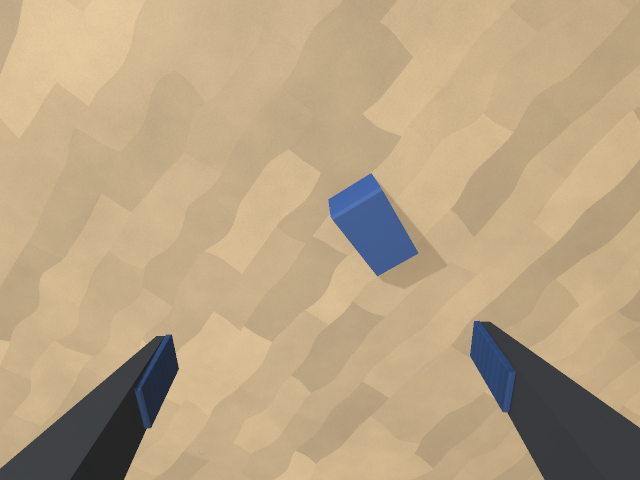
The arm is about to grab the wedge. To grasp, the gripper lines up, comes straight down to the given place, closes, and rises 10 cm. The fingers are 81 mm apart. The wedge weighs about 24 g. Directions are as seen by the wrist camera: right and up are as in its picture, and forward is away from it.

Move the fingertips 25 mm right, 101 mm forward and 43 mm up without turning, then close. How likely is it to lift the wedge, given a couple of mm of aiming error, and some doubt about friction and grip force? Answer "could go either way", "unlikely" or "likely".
likely

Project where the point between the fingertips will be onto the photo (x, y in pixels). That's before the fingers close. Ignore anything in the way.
[369, 213]

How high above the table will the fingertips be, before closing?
13 mm
